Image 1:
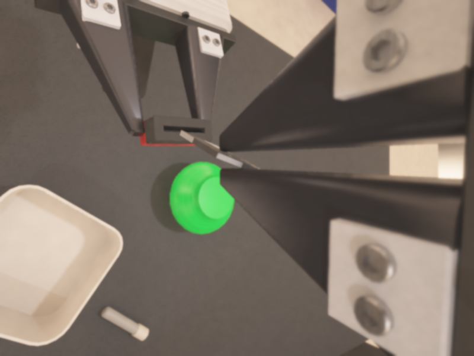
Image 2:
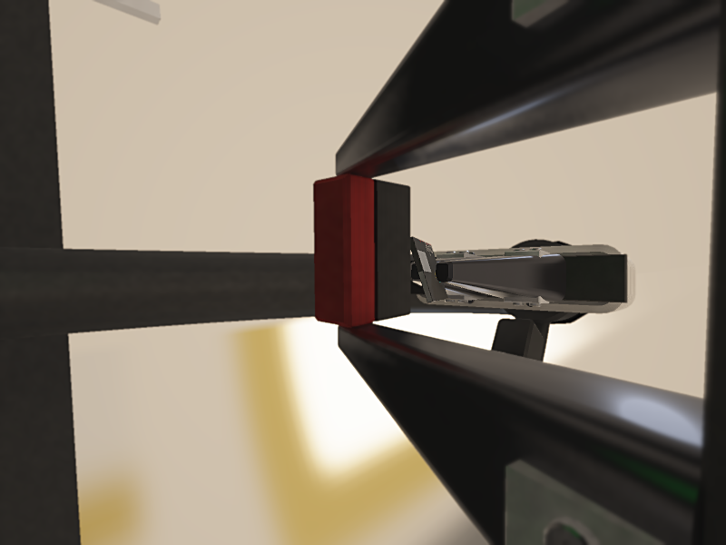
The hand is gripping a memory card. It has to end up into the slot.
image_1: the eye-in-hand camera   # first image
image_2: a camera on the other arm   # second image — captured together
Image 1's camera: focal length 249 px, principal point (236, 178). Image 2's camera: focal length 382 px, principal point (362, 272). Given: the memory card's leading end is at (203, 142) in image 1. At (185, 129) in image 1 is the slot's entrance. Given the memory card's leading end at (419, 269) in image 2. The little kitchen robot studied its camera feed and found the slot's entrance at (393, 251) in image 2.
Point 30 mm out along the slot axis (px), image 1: (216, 118)
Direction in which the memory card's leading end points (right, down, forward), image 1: [-0.54, -0.37, 0.76]
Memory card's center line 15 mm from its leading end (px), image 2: (428, 270)
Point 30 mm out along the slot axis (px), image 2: (449, 250)
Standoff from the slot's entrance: 2.76 cm
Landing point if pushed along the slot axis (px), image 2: (366, 272)
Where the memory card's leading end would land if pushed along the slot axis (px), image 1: (176, 148)

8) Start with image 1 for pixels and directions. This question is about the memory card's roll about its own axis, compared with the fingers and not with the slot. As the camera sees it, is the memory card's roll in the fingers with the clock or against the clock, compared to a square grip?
with the clock

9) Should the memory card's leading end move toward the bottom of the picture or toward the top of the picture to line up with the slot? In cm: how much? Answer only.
0.83 cm up

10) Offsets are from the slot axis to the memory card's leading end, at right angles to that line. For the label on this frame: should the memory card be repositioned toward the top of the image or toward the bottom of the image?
Top

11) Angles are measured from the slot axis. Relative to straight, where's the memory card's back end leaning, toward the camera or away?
It's leaning toward the camera.

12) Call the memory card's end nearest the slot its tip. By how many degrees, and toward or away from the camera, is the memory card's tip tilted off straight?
11 degrees, away from the camera.

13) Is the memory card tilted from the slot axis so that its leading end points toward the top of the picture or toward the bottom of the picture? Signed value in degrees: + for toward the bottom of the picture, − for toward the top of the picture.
-19

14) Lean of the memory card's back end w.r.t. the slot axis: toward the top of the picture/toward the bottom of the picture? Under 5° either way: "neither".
Down

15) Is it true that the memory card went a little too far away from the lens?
No

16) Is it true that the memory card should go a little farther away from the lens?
Yes

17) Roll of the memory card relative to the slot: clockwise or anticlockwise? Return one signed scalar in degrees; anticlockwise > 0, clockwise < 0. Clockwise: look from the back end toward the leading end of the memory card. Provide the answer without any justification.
-20
